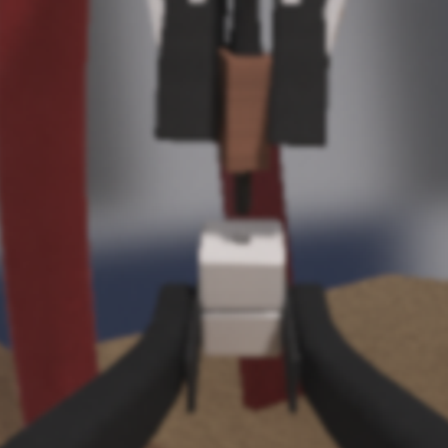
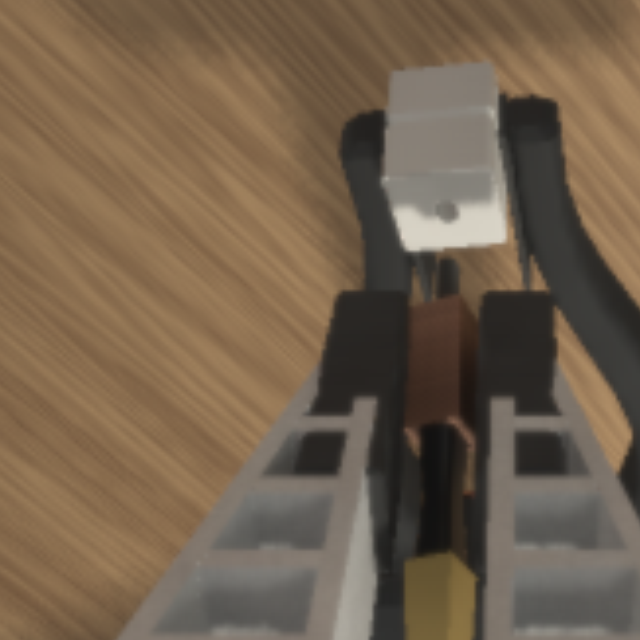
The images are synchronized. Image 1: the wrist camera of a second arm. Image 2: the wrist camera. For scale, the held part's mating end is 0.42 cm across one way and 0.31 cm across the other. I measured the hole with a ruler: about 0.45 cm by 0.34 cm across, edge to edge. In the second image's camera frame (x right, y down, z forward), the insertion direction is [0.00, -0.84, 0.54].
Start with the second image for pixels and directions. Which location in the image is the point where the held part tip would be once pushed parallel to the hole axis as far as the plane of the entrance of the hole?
(449, 225)

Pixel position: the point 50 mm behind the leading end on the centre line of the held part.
(440, 573)

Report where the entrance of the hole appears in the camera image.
(446, 212)

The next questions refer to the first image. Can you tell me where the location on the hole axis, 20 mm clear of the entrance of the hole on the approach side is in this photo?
(241, 145)

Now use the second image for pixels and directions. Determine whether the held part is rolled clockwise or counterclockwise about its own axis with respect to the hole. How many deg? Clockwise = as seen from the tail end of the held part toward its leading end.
Unclear from this view: probably between 12° clockwise and 38° counterclockwise. I'd look again from closer, or from another side.

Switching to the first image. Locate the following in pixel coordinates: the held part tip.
(241, 211)

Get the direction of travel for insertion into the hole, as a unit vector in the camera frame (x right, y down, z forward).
[0.00, 0.90, 0.43]

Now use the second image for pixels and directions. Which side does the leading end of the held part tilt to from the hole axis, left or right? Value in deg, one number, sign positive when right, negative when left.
0

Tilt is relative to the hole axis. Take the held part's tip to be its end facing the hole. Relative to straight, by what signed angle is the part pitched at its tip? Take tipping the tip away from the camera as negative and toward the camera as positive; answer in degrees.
-3°

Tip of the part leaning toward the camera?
No

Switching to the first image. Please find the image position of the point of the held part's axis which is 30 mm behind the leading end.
(244, 55)

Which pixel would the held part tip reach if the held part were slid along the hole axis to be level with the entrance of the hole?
(241, 247)

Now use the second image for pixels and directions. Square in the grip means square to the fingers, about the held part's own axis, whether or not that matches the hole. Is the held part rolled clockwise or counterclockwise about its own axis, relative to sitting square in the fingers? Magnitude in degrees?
Unclear from this view: probably between 5° clockwise and 45° counterclockwise. A closer look or another angle would help.

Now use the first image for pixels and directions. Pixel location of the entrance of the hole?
(241, 239)

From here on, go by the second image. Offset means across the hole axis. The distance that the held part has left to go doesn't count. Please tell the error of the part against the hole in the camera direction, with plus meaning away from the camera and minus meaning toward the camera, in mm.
+3.0 mm

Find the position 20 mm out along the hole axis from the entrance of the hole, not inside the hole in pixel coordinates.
(442, 321)

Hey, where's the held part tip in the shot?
(448, 266)
